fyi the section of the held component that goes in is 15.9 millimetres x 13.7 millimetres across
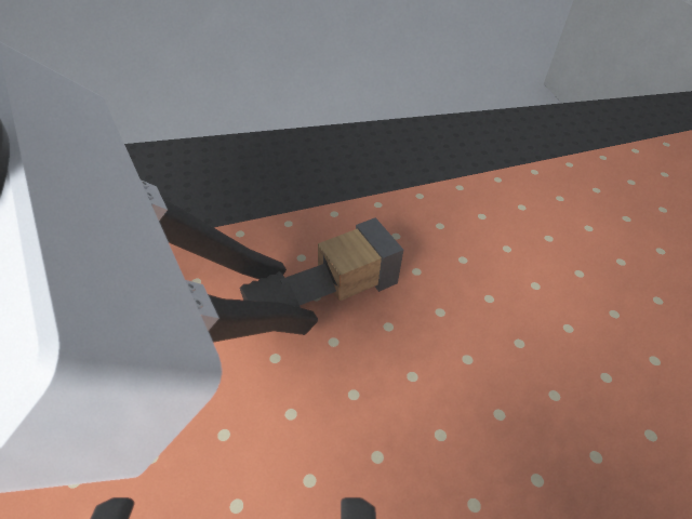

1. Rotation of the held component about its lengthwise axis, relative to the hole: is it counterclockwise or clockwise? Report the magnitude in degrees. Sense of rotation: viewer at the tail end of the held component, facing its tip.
0.0°

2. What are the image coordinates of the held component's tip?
(328, 279)

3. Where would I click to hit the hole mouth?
(328, 272)

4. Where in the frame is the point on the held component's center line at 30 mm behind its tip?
(275, 298)

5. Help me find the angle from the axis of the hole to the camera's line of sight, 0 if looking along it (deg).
71.9°

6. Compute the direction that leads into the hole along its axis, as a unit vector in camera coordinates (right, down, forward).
[0.87, -0.35, 0.35]

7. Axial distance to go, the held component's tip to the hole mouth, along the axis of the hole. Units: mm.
1.0 mm

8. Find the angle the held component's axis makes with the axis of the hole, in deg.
2.0°
